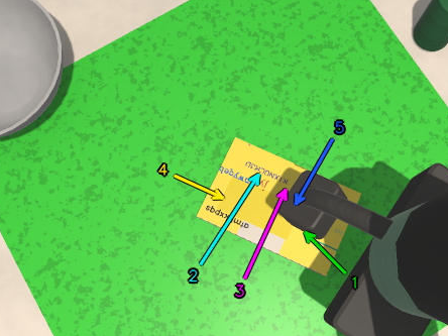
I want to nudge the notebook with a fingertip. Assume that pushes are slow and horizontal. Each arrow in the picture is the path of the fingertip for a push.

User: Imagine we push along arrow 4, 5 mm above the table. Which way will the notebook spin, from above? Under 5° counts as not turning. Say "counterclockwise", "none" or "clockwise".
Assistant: none
